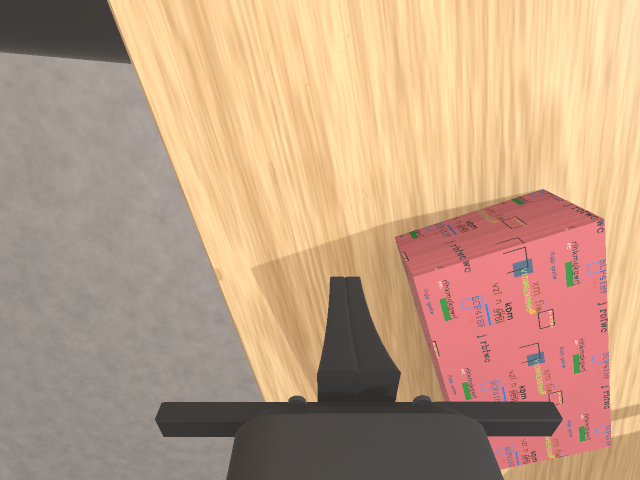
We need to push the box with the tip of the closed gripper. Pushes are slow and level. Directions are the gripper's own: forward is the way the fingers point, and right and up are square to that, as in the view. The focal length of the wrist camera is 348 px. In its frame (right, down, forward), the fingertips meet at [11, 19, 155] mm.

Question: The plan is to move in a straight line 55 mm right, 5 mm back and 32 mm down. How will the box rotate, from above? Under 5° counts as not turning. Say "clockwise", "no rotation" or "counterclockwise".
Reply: clockwise

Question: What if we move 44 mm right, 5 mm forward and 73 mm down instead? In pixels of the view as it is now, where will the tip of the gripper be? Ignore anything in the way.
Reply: [417, 374]

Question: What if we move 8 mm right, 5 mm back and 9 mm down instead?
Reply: [362, 304]

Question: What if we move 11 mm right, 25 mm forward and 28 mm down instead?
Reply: [361, 292]
